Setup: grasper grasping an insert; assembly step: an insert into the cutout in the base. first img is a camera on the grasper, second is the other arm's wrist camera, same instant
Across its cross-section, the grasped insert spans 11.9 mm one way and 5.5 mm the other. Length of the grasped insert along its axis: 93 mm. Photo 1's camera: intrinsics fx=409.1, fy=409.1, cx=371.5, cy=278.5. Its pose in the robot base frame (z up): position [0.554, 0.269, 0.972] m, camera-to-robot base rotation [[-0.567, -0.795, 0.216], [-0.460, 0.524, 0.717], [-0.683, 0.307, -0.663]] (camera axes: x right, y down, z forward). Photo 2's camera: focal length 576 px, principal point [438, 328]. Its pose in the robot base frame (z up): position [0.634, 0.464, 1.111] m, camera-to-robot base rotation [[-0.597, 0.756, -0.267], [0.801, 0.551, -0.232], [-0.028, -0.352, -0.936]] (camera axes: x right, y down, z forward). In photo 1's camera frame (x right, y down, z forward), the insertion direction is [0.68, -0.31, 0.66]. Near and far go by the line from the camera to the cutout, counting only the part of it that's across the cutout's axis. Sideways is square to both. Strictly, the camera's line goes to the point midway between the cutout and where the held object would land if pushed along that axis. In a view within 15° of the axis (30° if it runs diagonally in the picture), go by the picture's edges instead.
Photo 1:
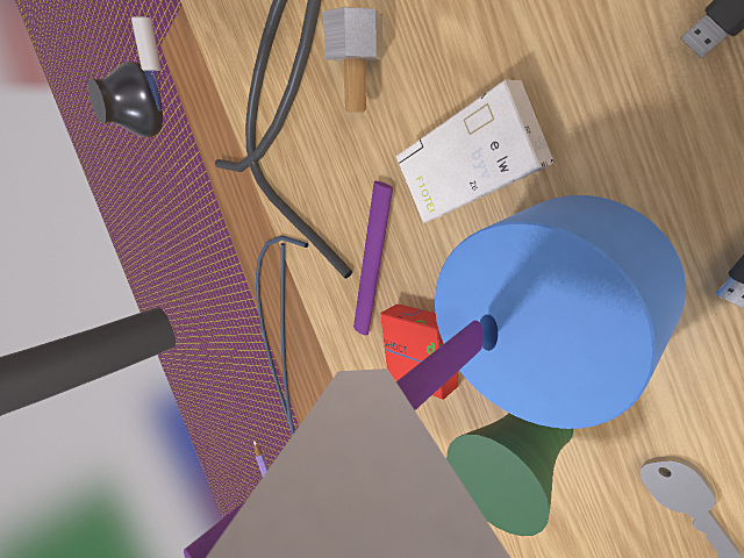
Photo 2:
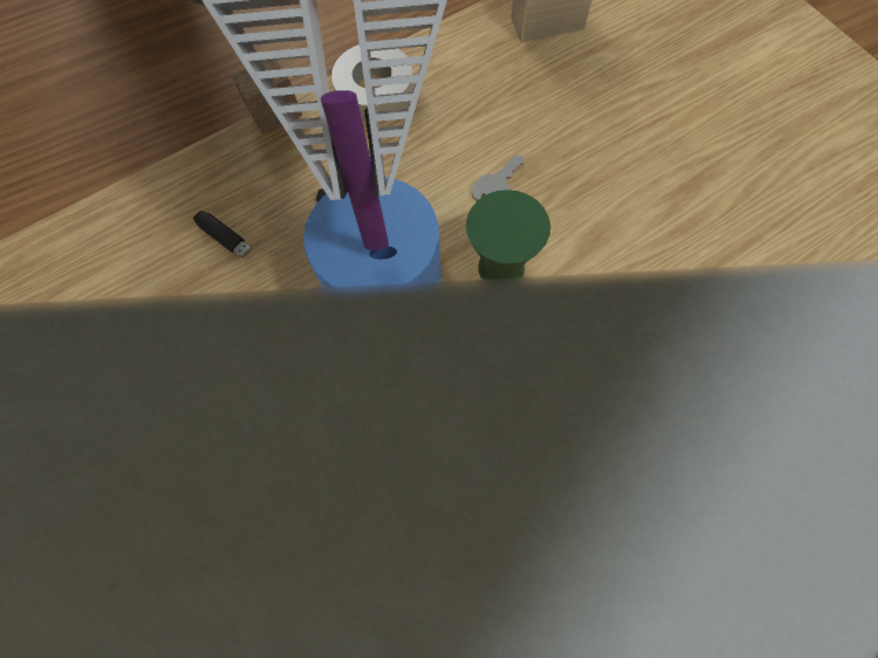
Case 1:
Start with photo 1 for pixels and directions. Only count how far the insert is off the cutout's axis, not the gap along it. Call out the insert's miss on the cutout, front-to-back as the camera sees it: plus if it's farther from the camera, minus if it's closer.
-1.7 mm

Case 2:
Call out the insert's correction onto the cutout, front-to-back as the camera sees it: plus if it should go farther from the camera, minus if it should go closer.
+1.7 mm

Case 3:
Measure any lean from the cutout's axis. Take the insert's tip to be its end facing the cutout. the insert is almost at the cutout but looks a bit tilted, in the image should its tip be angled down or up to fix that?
its tip should be angled down.

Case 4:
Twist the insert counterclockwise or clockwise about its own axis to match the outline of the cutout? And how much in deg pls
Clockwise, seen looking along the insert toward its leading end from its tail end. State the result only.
0.0°
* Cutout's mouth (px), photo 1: [487, 332]
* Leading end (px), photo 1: [475, 336]
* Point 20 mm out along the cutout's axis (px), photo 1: [454, 359]
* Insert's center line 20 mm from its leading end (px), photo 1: [441, 366]
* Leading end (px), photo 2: [376, 245]
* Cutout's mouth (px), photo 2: [383, 252]
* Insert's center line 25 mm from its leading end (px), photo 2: [368, 215]
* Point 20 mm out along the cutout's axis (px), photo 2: [377, 231]
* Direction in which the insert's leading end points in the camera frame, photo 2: [0.03, 0.39, 0.92]
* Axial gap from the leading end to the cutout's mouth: 8.1 mm
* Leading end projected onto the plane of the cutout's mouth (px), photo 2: [378, 253]
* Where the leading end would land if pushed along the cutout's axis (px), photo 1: [488, 327]

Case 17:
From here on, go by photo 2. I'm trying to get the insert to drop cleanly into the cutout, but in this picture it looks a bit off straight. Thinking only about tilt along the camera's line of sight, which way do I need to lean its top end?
Toward the camera

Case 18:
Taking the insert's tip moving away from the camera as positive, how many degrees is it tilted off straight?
-2.2°

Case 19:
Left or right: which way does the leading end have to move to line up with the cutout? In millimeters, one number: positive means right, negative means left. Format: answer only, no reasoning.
+2.1

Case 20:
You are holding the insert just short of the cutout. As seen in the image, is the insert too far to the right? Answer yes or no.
No
